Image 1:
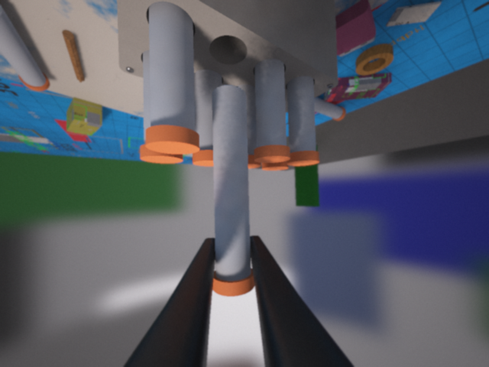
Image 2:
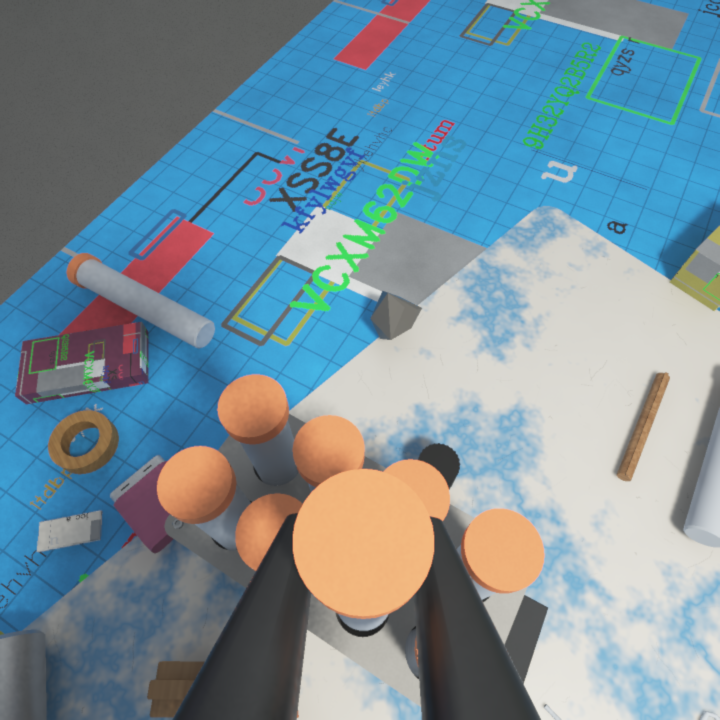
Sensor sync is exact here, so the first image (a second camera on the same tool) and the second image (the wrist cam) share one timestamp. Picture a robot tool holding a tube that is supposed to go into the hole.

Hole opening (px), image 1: (228, 51)
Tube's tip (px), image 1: (229, 93)
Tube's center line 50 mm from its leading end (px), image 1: (231, 183)
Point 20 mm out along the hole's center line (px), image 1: (229, 86)
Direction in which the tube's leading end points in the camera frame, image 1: [-0.03, -1.00, 0.03]
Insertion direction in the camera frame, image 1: [-0.03, -1.00, 0.03]
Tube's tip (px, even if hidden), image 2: (363, 599)
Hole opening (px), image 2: (362, 605)
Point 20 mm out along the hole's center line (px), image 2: (362, 600)
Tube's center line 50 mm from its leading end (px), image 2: (363, 580)
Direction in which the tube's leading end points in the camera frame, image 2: [0.01, 0.49, 0.87]
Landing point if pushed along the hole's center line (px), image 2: (363, 605)
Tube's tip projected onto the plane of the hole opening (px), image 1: (228, 51)
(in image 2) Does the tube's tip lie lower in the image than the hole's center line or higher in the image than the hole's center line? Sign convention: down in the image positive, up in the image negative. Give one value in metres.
-0.0002
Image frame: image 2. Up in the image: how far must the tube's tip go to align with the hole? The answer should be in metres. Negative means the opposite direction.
-0.0002
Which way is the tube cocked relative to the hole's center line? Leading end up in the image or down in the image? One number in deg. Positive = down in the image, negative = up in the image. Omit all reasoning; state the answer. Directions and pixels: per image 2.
0
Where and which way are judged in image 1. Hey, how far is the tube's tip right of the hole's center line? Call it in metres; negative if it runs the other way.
-0.0003
